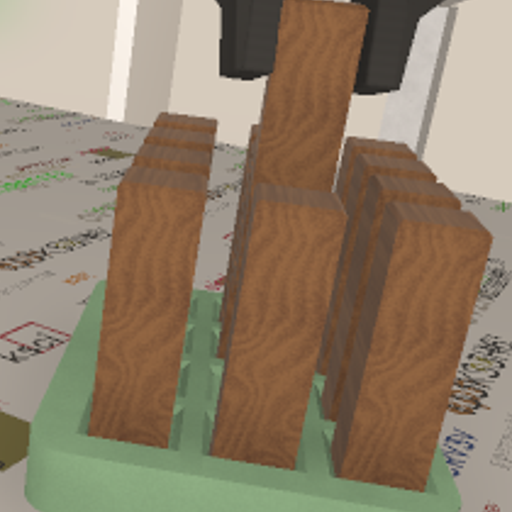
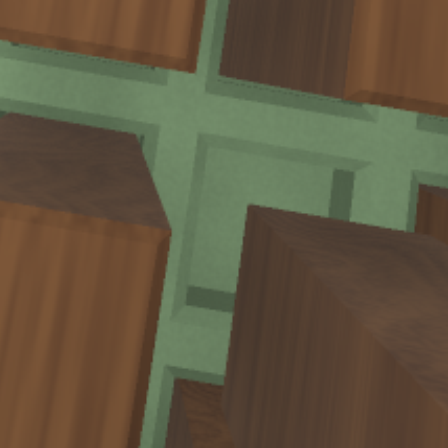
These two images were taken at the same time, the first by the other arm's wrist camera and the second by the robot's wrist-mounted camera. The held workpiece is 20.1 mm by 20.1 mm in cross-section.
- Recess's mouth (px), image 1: (251,388)
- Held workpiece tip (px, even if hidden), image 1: (268,292)
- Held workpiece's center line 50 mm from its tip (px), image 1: (302,110)
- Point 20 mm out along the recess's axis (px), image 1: (264,324)
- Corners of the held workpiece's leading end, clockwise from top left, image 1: (236,277), (300,286), (304,308), (235,298)
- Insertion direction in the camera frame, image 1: [-0.10, 0.93, 0.36]
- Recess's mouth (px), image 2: (274,240)
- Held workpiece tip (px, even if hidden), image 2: (325,315)
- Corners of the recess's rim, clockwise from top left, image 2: (209,147), (359,173), (341,336), (186,309)
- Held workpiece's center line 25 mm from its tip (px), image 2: (406,411)
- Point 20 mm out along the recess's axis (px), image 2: (307,276)
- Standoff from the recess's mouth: 28.8 mm
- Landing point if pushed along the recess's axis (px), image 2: (273,253)
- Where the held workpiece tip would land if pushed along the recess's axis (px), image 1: (251,386)
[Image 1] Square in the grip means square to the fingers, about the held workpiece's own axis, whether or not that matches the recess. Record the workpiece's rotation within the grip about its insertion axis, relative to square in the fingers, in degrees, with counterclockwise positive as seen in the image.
-10°
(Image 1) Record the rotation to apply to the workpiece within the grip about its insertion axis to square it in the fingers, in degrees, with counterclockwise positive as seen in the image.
+10°
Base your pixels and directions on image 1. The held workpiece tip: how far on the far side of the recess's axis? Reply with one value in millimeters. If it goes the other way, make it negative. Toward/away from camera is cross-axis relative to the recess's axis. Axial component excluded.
1.7
